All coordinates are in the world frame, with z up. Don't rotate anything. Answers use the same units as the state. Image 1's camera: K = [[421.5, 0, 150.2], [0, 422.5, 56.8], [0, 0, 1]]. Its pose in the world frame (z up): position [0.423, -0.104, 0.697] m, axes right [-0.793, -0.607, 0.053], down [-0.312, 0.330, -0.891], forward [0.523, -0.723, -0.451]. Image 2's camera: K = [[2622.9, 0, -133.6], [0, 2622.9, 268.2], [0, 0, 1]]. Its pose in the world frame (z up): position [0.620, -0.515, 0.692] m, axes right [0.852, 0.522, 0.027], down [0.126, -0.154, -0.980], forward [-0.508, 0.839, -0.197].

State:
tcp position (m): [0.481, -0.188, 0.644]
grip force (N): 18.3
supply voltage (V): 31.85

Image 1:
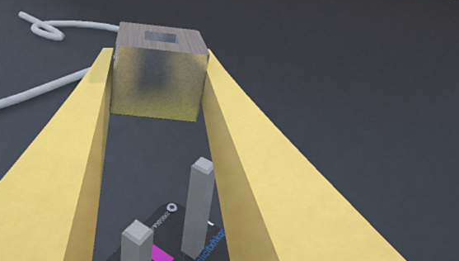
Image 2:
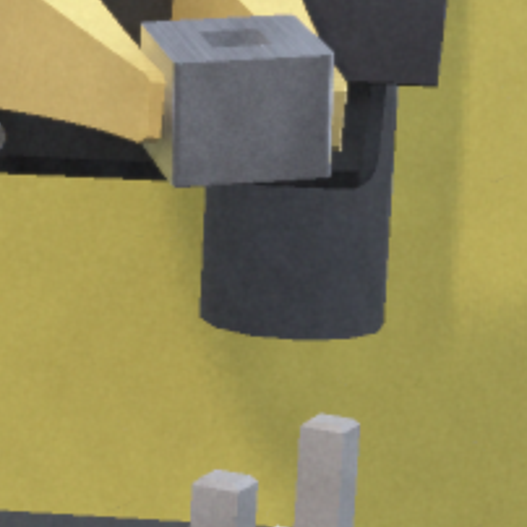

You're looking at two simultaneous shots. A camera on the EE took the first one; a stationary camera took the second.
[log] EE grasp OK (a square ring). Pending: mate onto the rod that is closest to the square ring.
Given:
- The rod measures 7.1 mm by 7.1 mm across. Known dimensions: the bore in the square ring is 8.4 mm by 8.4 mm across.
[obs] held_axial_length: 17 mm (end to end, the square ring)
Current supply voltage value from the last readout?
31.85 V
